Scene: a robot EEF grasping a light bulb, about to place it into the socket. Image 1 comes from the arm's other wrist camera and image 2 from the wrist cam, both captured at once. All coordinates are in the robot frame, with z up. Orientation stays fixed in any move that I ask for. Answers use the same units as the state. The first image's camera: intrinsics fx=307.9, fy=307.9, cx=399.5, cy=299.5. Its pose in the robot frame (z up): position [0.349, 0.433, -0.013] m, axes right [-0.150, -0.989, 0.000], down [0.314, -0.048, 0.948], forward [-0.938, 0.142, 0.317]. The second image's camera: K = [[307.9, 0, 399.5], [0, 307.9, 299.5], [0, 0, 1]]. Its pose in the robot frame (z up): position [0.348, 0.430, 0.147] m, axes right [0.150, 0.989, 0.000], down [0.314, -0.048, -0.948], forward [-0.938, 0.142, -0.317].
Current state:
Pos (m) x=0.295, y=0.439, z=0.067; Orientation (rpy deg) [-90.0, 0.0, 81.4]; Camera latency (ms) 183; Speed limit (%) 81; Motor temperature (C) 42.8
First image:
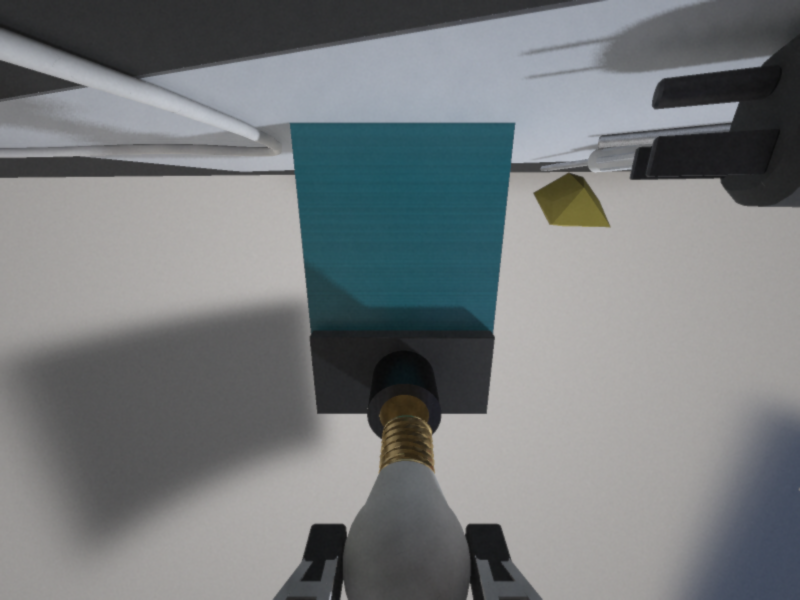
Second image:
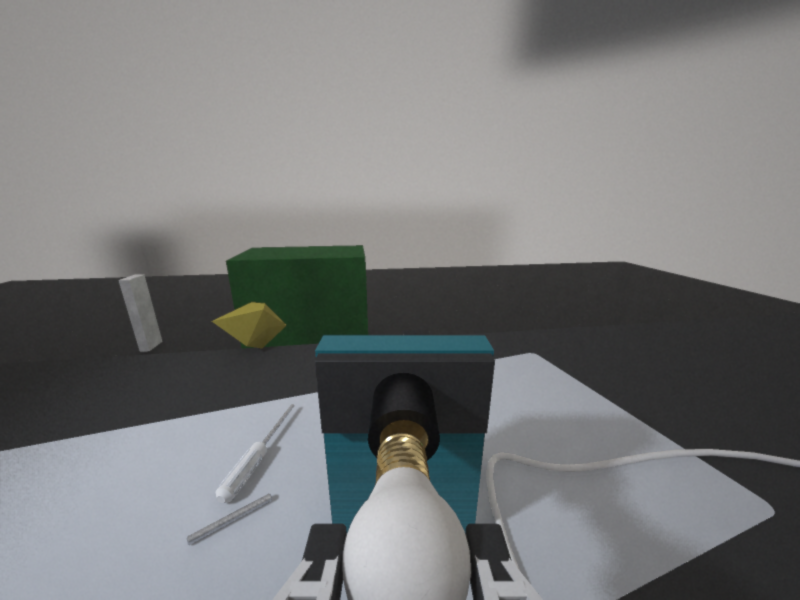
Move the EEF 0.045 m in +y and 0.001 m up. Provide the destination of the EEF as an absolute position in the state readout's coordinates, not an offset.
x=0.295, y=0.484, z=0.068

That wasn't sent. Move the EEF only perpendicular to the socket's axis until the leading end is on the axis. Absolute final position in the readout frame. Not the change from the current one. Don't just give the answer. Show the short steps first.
Now at x=0.295, y=0.439, z=0.067
Move by x=0.000, y=0.001, z=-0.001
x: 0.295 + 0.000 = 0.295
y: 0.439 + 0.001 = 0.440
z: 0.067 - 0.001 = 0.066
So: x=0.295, y=0.440, z=0.066

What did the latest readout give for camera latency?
183 ms
